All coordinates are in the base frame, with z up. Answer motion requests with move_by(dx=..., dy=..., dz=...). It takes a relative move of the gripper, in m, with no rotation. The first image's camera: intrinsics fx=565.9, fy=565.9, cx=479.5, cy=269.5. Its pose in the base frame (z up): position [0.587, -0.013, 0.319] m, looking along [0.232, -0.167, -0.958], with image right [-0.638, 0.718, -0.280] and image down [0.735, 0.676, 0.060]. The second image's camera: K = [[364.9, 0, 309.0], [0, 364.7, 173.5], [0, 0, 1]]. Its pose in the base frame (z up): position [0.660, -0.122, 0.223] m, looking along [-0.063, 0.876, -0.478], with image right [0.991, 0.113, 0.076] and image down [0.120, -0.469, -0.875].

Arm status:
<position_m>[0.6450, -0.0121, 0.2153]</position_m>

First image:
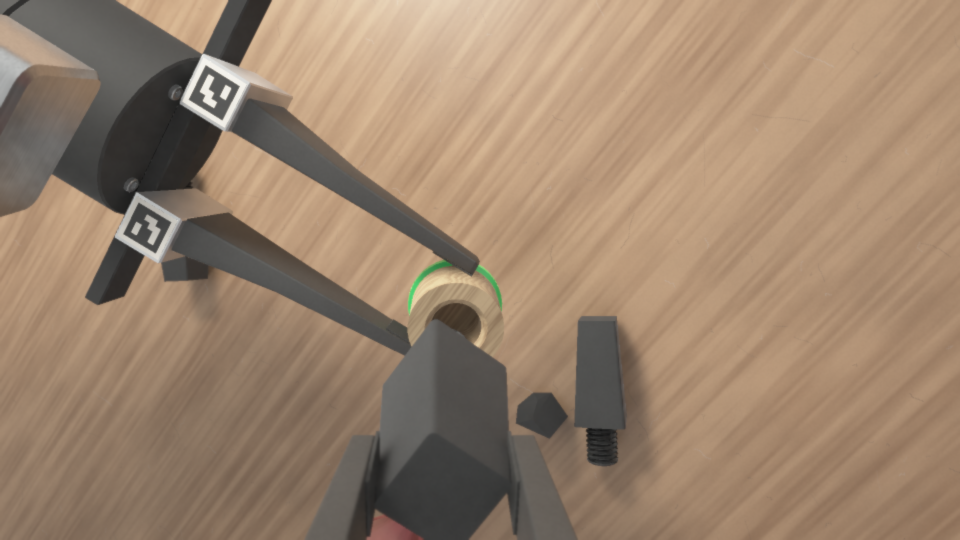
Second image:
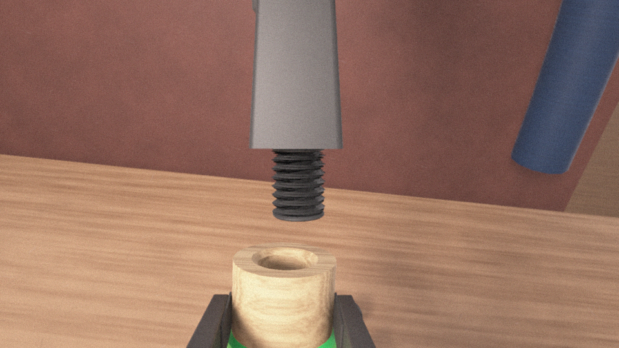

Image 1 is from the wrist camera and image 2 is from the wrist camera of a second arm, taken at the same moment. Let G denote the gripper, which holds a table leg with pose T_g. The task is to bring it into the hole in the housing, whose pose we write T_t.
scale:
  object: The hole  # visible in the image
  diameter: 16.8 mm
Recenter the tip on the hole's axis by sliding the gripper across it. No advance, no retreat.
move_by(dx=-0.0038, dy=0.0013, dz=-0.0008)
